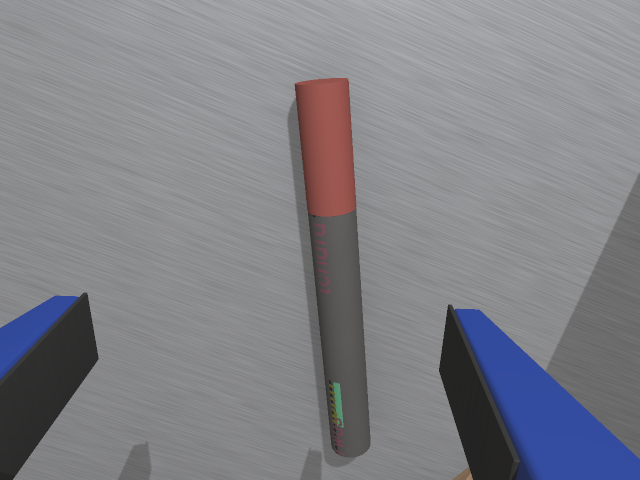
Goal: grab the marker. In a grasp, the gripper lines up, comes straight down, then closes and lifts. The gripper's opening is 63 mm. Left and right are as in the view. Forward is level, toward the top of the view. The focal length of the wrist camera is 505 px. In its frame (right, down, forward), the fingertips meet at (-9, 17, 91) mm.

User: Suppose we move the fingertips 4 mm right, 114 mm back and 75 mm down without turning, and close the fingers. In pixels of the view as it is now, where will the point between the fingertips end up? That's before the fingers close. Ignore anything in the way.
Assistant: (311, 470)

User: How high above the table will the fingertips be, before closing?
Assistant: 13 mm

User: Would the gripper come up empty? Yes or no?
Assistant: Yes

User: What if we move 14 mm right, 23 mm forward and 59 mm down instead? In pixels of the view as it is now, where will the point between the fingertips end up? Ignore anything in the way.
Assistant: (342, 140)

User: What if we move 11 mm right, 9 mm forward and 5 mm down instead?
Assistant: (331, 274)

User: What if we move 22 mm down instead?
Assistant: (279, 277)

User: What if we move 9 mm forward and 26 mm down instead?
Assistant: (280, 230)

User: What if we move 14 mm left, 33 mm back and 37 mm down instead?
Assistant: (237, 360)

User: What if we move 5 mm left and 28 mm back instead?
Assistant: (247, 449)
